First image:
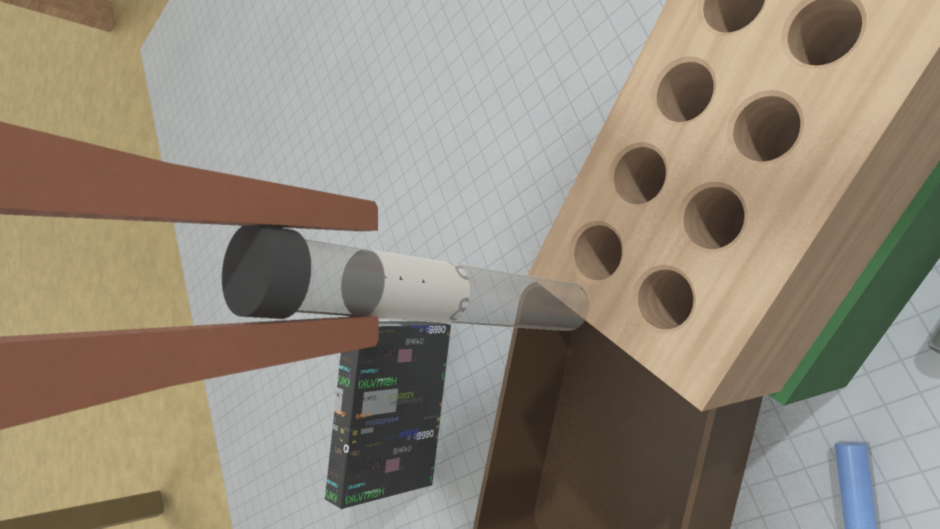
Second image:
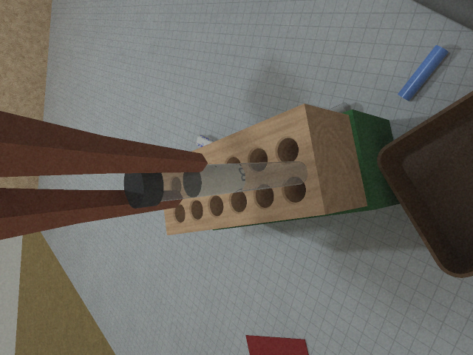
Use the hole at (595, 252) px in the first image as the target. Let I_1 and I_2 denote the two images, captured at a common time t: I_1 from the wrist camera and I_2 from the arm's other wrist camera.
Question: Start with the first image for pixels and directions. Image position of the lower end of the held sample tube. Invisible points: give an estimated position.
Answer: (569,306)
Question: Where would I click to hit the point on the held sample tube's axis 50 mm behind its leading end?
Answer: (441,291)
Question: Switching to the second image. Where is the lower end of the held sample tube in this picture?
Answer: (298,172)
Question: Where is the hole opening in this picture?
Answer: (293,189)
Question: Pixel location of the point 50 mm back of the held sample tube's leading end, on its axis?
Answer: (232,178)
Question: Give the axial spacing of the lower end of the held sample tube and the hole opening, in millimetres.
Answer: 11.8 mm
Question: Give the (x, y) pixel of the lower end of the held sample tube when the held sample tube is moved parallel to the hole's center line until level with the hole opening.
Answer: (310,172)
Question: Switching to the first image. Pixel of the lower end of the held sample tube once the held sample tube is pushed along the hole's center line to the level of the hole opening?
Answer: (593,306)
